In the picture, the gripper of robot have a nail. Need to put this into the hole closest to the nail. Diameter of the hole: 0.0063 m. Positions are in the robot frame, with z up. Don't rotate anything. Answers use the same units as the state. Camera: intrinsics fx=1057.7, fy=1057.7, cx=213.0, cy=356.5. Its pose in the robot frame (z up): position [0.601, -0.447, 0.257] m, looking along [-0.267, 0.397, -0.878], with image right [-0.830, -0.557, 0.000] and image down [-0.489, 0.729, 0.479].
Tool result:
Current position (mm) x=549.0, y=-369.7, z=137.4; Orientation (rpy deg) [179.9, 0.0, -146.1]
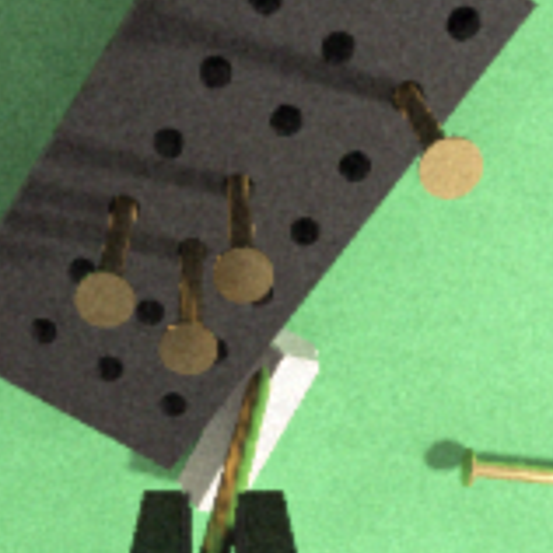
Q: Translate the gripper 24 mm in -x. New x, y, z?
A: x=525.0, y=-369.7, z=137.4

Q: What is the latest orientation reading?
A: [179.9, 0.0, -146.1]
